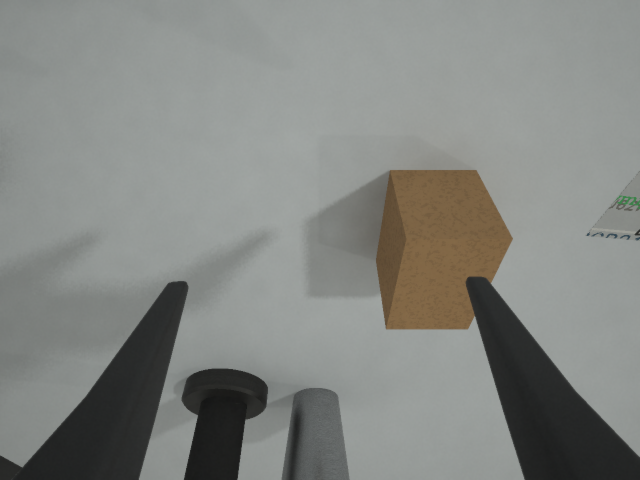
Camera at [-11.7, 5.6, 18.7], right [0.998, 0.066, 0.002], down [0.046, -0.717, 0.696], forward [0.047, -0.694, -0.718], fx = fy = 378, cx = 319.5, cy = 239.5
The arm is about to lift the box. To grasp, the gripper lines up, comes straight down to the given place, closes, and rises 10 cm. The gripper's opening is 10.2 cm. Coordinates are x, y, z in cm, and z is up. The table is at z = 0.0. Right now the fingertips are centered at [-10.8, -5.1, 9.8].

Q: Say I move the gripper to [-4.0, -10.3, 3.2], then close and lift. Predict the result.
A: It's held firmly, and lifts cleanly.

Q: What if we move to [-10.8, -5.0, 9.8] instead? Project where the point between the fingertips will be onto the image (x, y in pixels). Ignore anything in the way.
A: [326, 280]

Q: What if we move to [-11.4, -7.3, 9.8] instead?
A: [306, 315]

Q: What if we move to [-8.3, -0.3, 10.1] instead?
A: [428, 181]

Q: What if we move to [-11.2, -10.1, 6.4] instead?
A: [309, 292]
